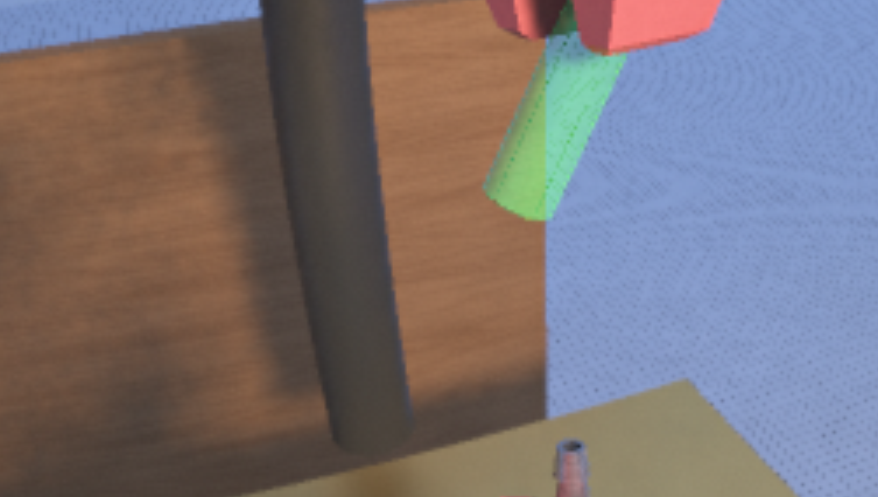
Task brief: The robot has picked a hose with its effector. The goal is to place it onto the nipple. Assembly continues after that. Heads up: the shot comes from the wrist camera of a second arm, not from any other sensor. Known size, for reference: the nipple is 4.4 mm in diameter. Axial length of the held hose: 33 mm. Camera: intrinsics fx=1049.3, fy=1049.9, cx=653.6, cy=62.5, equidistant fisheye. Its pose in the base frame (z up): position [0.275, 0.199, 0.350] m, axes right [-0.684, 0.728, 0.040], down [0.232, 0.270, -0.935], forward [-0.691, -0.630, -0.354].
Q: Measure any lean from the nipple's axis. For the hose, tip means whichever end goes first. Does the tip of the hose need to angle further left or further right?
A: Further right
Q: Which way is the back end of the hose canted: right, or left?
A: It's canted right.
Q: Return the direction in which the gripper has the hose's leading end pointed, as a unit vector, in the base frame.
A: [0.42, -0.14, -0.90]
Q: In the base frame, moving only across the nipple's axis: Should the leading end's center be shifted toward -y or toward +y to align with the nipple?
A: +y
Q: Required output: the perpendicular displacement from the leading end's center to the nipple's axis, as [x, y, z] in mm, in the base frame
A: [-3.2, 4.4, 0.3]
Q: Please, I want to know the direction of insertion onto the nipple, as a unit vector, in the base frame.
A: [0.10, 0.14, -0.99]
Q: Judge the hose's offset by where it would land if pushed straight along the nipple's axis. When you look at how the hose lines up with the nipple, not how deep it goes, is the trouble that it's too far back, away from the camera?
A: Yes
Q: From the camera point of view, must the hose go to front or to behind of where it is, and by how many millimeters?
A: To front, 1 mm
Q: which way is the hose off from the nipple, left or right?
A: left
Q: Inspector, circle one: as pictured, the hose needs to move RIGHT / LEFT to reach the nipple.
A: Right
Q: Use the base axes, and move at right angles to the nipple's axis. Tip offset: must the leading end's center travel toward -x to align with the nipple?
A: Yes
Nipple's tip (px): (571, 446)
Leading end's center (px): (516, 203)
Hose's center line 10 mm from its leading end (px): (553, 121)
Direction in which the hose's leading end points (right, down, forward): [-0.42, 0.90, 0.12]
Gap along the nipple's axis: 30 mm
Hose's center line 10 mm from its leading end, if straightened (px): (514, 113)
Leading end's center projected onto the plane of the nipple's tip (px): (525, 441)
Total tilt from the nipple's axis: 24.9 degrees
